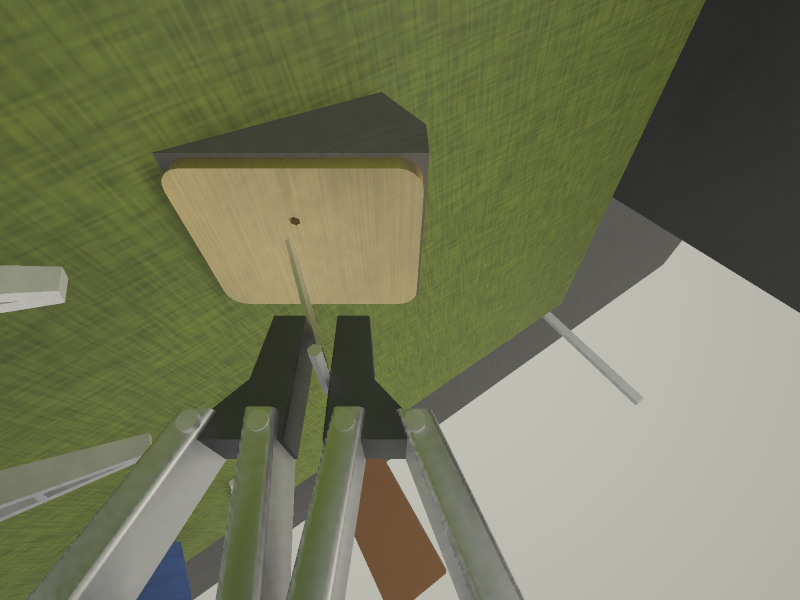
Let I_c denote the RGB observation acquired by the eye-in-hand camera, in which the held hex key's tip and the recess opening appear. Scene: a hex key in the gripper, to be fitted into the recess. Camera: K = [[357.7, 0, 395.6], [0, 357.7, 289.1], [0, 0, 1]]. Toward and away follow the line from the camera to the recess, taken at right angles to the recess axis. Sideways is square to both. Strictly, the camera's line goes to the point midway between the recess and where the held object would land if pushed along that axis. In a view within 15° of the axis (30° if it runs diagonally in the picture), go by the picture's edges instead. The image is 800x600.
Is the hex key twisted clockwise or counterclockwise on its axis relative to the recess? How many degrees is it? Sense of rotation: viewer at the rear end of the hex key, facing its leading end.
Can't tell exactly from this view: probably between 28.0° clockwise and 8.0° counterclockwise. A closer look or another angle would help.
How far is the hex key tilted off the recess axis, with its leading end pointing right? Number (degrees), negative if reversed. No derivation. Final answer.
-19.2
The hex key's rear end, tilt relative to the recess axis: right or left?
Right
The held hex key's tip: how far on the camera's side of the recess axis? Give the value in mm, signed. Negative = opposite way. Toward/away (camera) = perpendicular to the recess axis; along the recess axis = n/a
-0.3
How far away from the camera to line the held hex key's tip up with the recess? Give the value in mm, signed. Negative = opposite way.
-0.3
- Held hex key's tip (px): (289, 241)
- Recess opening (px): (294, 221)
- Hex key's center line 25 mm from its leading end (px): (304, 296)
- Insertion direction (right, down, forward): [0.00, -0.78, 0.63]
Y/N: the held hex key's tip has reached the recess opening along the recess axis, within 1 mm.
No
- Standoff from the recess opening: 9.9 mm
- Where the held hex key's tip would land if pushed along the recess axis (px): (294, 222)
